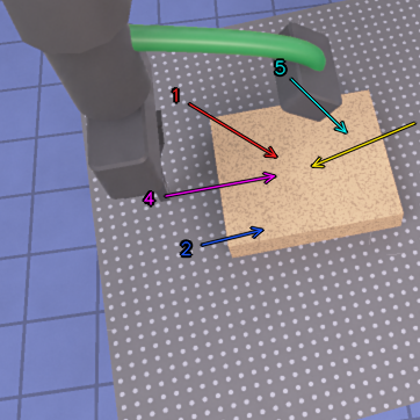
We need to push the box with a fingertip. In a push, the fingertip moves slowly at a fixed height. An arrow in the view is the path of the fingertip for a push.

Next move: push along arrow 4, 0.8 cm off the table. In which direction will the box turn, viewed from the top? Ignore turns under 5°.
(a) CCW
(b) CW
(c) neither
c
